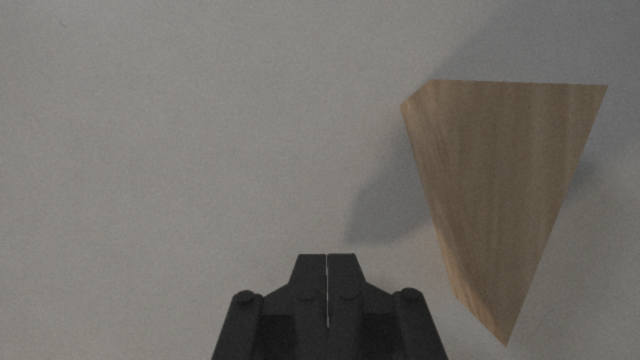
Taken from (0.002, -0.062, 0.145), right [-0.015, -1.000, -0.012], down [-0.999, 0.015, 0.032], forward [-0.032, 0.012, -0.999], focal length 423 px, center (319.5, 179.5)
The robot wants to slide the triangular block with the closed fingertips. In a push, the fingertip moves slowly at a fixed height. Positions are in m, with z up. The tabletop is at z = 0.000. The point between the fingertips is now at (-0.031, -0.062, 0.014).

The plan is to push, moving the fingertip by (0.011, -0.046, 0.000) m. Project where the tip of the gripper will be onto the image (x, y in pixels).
(477, 237)

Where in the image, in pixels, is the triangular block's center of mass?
(482, 170)

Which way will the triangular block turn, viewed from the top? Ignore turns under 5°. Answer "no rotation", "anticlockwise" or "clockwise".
anticlockwise
